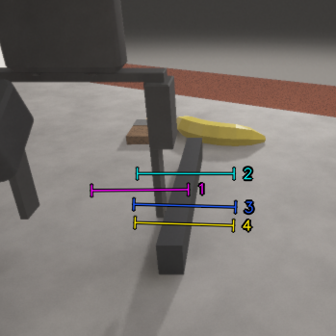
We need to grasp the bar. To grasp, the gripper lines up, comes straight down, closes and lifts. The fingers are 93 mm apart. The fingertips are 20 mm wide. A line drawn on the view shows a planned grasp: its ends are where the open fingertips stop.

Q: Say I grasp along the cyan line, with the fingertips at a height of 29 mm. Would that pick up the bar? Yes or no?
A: No
